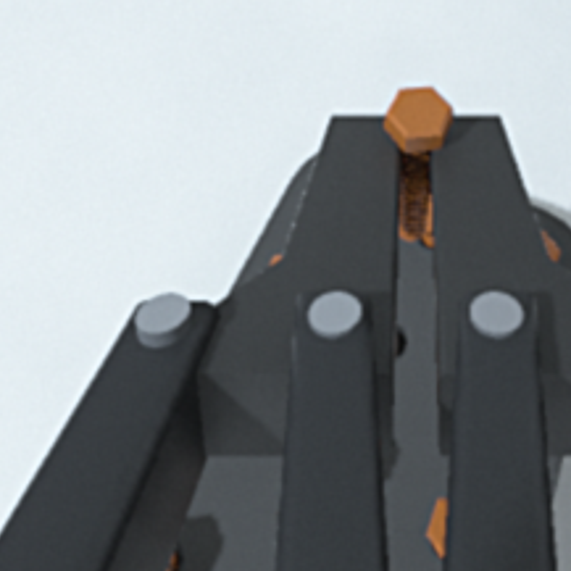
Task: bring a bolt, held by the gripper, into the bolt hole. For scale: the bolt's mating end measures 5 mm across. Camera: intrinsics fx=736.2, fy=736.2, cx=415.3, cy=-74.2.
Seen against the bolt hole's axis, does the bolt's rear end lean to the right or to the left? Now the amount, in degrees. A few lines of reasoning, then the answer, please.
Leading end at (410, 226)
20 mm back along its center line: (416, 151)
If it were straight, that would be at (410, 169)
The difference has a component of 6.4 px to the right
At about 7.36 px/mm, that's 6.4 / 7.36 = 0.9 mm
Its rear end leans asin(0.9 / 20) = 3° that way, so its leading end points to the left
Answer: 3° right
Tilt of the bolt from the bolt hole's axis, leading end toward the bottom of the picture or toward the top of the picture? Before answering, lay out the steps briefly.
Leading end at (410, 226)
20 mm back along its center line: (416, 151)
If it were straight, that would be at (410, 169)
The difference has a component of 18.4 px toward the top of the picture
At about 7.0 px/mm, that's 18.4 / 7.0 = 2.6 mm
Its rear end leans asin(2.6 / 20) = 7° that way, so its leading end points toward the bottom of the picture
Answer: down
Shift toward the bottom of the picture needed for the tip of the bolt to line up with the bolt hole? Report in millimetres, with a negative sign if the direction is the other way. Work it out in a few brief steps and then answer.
Leading end at (410, 226), bolt hole at (390, 339)
Gap along the axis ≈ 44.0 mm
Pushed straight in, it lands at (412, 310)
Its miss has a component of 29.6 px toward the top of the picture
Scale that way ≈ 5.63 px/mm
Offset = 29.6 / 5.63 = 5.3 mm
Answer: +5.3
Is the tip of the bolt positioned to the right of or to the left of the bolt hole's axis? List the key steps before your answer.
Leading end at (410, 226), bolt hole at (390, 339)
Gap along the axis ≈ 44.0 mm
Pushed straight in, it lands at (412, 310)
Its miss has a component of 20.9 px to the right
Scale that way ≈ 5.1 px/mm
Offset = 20.9 / 5.1 = 4.1 mm
Answer: right
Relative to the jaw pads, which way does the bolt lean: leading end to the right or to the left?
left
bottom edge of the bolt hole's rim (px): (390, 358)
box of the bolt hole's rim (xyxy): [373, 321, 407, 358]
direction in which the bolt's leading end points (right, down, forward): [-0.04, 0.77, 0.64]
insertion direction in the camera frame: [0.00, 0.68, 0.73]
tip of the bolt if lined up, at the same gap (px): (383, 261)
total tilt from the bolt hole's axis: 8°
